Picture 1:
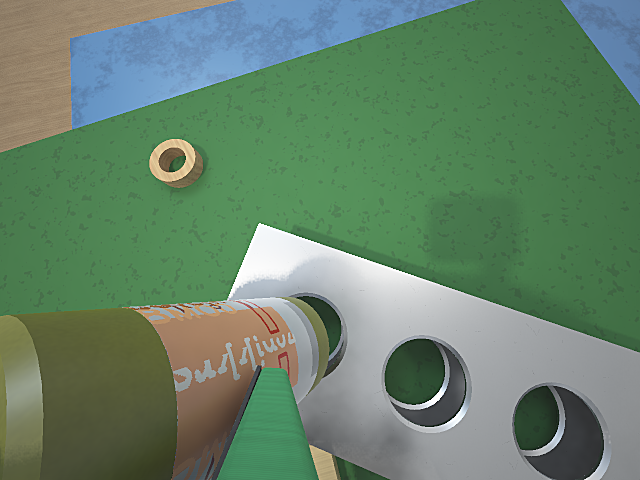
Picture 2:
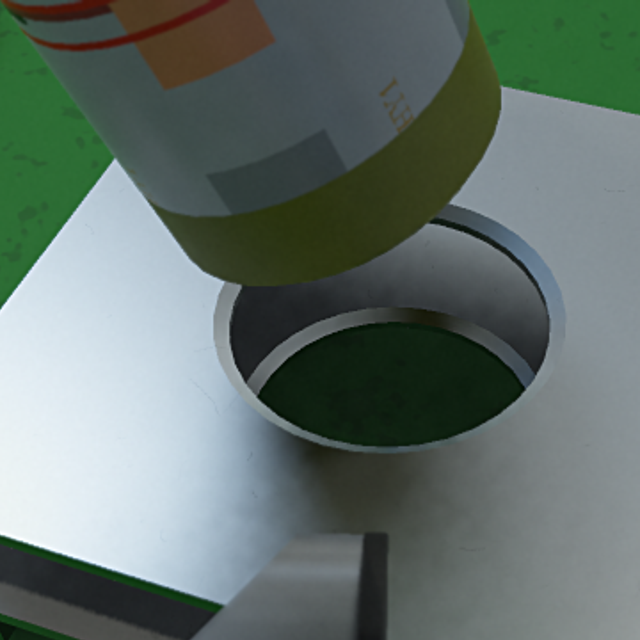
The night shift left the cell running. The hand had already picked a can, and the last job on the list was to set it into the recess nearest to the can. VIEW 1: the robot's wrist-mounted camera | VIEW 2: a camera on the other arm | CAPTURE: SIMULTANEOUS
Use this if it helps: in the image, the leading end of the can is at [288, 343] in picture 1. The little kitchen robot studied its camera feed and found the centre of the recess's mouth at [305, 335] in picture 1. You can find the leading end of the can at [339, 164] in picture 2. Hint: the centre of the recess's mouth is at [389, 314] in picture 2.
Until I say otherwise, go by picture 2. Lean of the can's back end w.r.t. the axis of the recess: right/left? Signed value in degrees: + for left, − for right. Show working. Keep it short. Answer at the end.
Leading end at [339, 164]
20 mm back along its center line: [260, 23]
If it were straight, that would be at [329, 11]
The difference has a component of 69.6 px left
At about 9.39 px/mm, that's 69.6 / 9.39 = 7.4 mm
Its back end leans asin(7.4 / 20) = 22° that way, so its leading end points right
Answer: 22
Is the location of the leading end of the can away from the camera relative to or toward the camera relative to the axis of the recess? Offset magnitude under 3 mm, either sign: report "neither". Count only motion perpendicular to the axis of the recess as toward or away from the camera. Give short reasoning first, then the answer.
Picture 2: leading end at [339, 164], recess at [389, 314]
Picture 1: leading end at [288, 343], recess at [305, 335]
Let g be the gap along the axis, d the offset away from picture 2's camera, and s the offset to the right in picture 2
s ≈ -5.4 mm
In picture 2 it looks 17.8 mm out along the axis: 0.7 g + 0.71 d + 0.02 s = 17.8
In picture 1 it looks 6.3 mm out along the axis: 0.22 g - 0.86 d - 0.46 s = 6.3
Solving: g = 23.9 mm, d = 1.7 mm
Answer: neither
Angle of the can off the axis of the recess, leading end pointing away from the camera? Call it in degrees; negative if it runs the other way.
-2
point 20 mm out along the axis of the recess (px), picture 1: [301, 344]
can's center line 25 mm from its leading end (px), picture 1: [252, 358]
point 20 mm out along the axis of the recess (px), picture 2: [385, 197]
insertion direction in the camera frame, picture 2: [0.02, 0.57, 0.82]
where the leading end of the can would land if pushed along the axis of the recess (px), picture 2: [348, 307]
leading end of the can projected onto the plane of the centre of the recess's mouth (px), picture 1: [295, 333]
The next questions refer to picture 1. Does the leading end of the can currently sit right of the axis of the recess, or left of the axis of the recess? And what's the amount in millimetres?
5.5 mm left
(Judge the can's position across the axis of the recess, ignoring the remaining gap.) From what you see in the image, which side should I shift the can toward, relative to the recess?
The right
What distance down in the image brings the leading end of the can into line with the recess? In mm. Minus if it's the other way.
1.4
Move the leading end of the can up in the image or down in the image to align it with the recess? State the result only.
down
